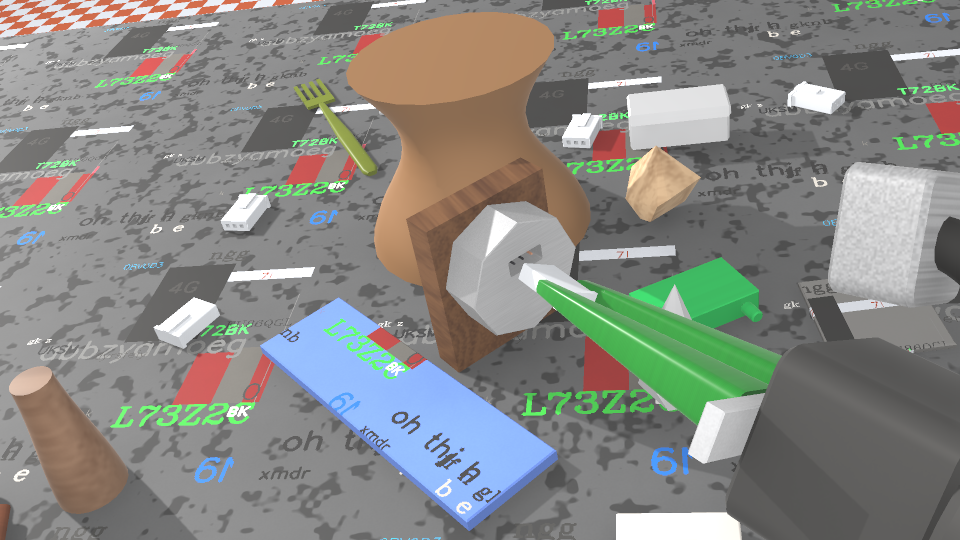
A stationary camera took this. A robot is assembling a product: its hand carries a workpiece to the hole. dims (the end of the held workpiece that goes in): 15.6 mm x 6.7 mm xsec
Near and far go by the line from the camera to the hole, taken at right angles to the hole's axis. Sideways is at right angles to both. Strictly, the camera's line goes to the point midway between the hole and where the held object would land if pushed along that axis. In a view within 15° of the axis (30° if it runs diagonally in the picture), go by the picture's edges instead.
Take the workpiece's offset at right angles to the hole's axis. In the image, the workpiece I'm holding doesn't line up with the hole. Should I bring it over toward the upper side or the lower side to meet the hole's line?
upper
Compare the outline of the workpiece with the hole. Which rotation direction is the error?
Clockwise
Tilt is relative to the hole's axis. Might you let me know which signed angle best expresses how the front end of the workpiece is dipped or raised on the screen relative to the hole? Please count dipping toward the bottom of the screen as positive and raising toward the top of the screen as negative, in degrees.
-3.1°
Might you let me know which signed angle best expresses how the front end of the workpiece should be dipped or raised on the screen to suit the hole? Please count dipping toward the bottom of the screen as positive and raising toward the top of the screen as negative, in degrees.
+3.1°
